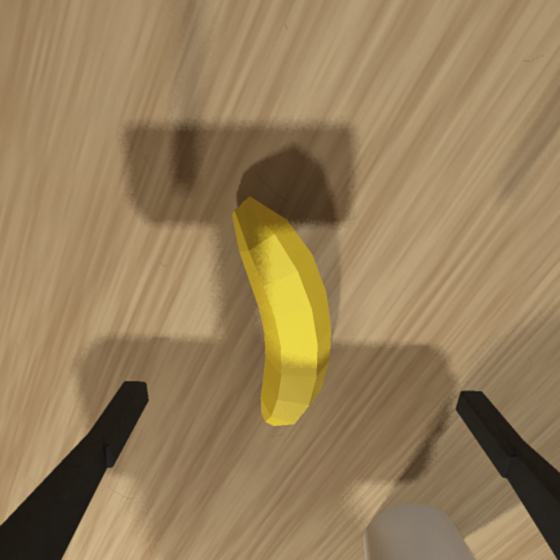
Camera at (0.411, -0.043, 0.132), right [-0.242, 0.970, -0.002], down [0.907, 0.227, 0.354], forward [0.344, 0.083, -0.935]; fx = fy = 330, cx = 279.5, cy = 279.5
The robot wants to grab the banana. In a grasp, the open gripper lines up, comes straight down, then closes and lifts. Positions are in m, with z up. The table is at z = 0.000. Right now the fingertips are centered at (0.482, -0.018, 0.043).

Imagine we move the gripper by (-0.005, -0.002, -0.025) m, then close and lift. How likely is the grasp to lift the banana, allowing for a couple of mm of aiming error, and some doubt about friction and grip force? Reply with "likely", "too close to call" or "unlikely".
too close to call

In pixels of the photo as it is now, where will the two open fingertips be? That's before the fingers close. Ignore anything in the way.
(167, 337) and (425, 344)

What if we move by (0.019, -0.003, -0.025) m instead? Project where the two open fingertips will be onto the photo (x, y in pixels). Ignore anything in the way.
(159, 386) and (402, 392)

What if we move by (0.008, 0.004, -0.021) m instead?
(176, 373) and (431, 380)

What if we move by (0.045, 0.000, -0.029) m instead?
(161, 425) and (384, 431)

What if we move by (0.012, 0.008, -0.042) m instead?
(197, 355) and (417, 362)
